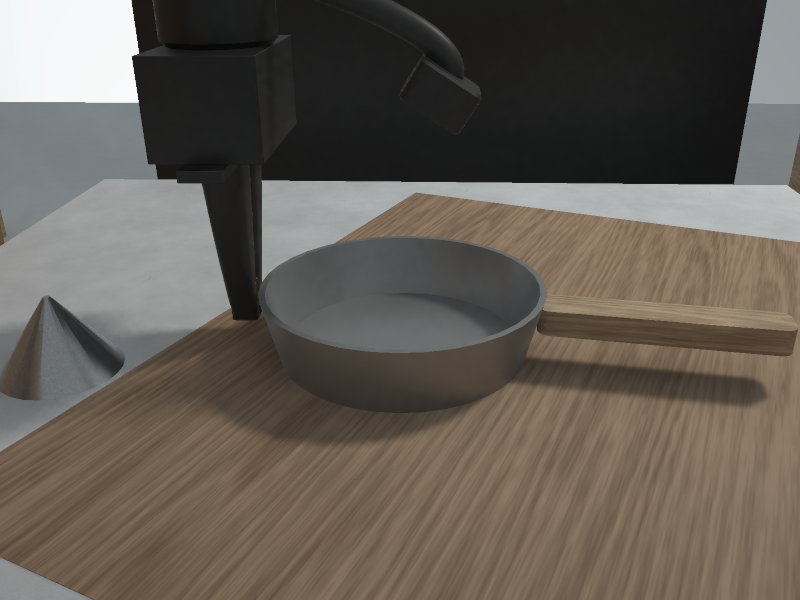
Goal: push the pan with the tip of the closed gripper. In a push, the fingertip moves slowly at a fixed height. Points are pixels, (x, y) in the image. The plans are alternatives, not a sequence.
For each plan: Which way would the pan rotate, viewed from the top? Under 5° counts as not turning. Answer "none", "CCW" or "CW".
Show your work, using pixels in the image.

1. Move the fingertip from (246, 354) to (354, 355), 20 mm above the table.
Center of mass: (419, 327)
Looking along the push, its line passes 46 mm right of the center of mass.
Pushing on the right turns it counterclockwise.
Answer: CCW

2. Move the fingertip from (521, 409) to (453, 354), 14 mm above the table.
Center of mass: (419, 327)
Looking along the push, its line passes 1 mm left of the center of mass.
That leaves almost no lever to turn it.
Answer: none

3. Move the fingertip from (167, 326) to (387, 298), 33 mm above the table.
Center of mass: (419, 327)
The line of the push goes through the center of mass.
That leaves almost no lever to turn it.
Answer: none

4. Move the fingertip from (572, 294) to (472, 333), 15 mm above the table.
Center of mass: (419, 327)
Looking along the push, its line passes 28 mm left of the center of mass.
Pushing on the left turns it clockwise.
Answer: CW

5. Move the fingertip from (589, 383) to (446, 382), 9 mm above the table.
Center of mass: (419, 327)
Looking along the push, its line passes 52 mm left of the center of mass.
Pushing on the left turns it clockwise.
Answer: CW

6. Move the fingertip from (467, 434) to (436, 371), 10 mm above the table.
Center of mass: (419, 327)
Looking along the push, its line passes 1 mm left of the center of mass.
That leaves almost no lever to turn it.
Answer: none
